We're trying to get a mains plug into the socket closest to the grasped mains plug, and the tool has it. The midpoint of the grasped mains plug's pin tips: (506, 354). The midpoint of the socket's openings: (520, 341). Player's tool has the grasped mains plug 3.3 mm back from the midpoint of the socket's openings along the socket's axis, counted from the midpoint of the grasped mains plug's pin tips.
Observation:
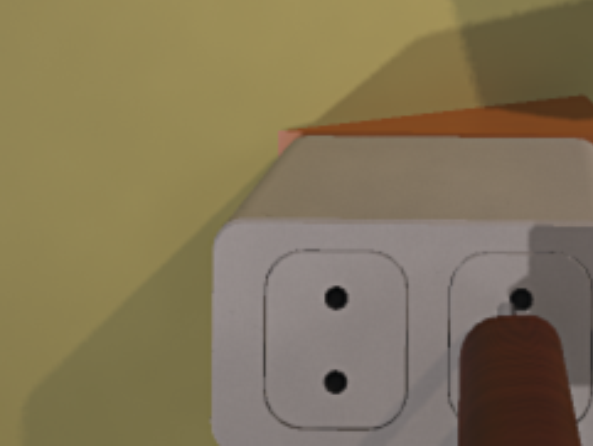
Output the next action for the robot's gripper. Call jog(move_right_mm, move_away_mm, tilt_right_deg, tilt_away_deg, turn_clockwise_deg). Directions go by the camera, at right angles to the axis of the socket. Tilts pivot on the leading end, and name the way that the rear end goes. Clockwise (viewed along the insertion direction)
jog(3.2, -0.3, -5, 2, 1)
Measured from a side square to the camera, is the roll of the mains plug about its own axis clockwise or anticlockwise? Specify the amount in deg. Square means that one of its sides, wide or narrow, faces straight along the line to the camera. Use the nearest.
Clockwise, 4.6°
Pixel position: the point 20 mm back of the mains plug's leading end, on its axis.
(512, 433)
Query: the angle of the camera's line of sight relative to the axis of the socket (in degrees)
37.8°
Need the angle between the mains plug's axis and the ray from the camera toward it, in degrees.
36.3°
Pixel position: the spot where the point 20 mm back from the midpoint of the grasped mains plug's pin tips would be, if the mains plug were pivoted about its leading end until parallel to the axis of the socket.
(503, 438)
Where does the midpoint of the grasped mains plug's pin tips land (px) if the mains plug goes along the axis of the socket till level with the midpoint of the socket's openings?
(506, 342)
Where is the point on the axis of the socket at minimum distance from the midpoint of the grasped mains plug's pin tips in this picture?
(520, 353)
